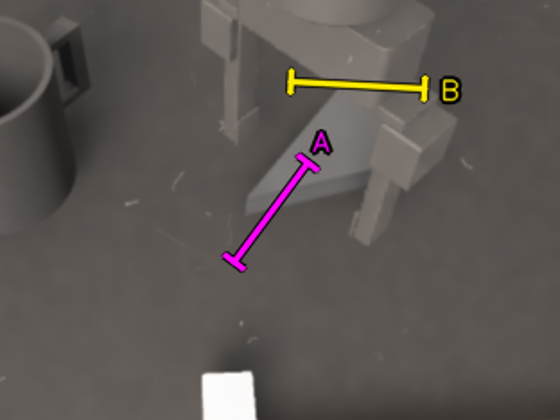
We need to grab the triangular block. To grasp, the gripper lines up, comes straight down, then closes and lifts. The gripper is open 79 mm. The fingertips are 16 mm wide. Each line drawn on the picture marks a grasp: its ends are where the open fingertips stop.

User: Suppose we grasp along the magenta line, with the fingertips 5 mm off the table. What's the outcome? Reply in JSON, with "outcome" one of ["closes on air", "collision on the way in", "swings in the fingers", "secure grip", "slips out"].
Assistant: {"outcome": "collision on the way in"}
